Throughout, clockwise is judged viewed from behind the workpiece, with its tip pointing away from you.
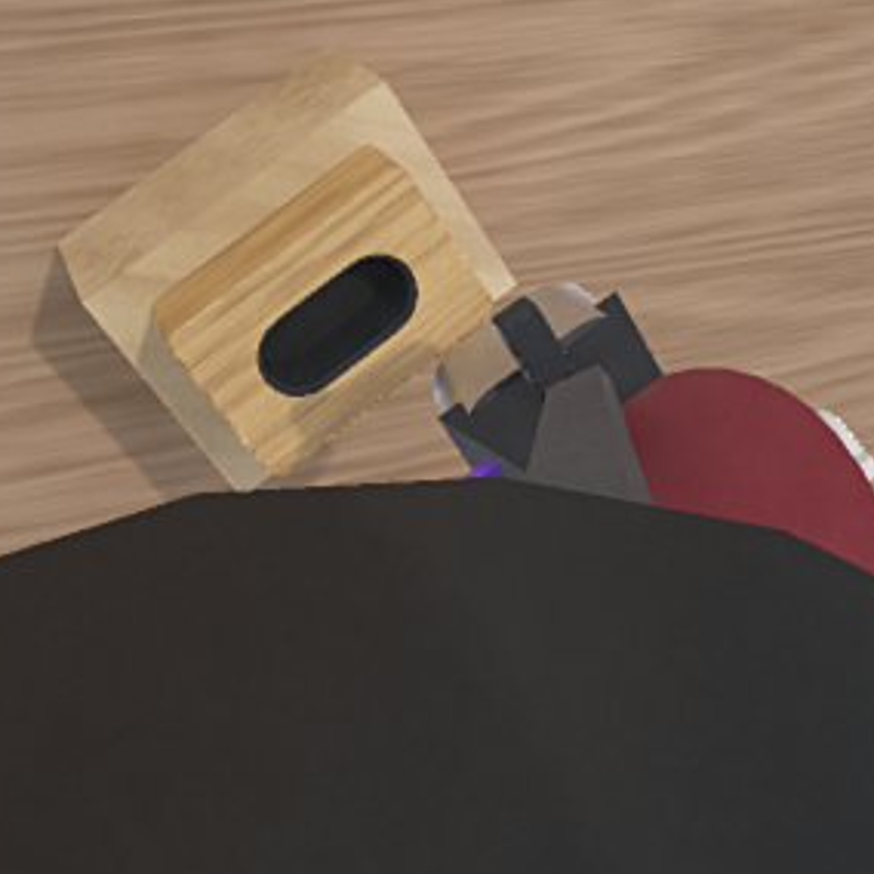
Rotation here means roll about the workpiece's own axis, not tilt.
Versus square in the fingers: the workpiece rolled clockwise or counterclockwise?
clockwise
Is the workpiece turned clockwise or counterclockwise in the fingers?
clockwise
